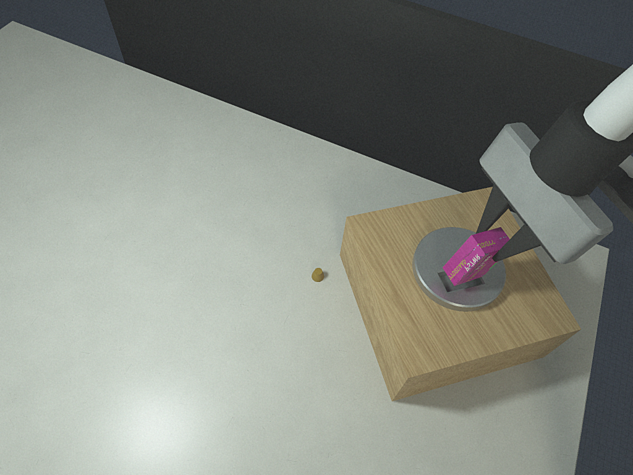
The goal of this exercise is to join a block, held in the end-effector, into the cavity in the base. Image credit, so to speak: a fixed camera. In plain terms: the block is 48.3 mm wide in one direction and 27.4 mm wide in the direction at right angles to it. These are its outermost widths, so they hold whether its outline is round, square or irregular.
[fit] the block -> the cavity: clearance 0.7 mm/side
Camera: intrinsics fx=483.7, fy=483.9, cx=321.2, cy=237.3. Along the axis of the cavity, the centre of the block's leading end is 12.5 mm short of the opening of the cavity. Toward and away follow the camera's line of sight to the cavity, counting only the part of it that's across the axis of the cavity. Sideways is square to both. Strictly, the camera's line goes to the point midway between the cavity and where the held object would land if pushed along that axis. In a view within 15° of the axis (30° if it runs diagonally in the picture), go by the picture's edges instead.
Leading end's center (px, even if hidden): [462, 272]
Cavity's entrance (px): [460, 277]
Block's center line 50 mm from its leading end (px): [483, 250]
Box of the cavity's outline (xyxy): [438, 263, 483, 291]
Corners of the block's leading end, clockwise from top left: [442, 268], [470, 259], [481, 276], [454, 285]
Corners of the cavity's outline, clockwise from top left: [438, 272], [473, 263], [483, 282], [447, 291]
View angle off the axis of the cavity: 34 deg
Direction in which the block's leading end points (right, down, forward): [-0.27, 0.57, 0.77]
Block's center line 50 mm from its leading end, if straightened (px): [475, 251]
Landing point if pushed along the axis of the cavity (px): [459, 277]
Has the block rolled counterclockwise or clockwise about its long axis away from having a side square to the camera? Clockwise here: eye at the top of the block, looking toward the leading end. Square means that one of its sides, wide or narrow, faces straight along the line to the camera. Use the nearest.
Clockwise
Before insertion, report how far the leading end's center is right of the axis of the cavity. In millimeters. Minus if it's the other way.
-1.5
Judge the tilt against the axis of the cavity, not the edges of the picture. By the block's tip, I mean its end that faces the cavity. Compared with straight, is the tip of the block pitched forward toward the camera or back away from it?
The tip is pitched forward toward the camera.
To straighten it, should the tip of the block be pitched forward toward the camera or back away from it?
The tip should be pitched back away from the camera.
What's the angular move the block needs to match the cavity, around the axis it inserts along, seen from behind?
9 degrees clockwise
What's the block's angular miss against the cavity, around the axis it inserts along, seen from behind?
9 degrees counterclockwise
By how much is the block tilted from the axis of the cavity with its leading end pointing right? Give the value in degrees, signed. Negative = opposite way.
-8
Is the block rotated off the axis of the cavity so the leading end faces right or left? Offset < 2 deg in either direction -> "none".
Left
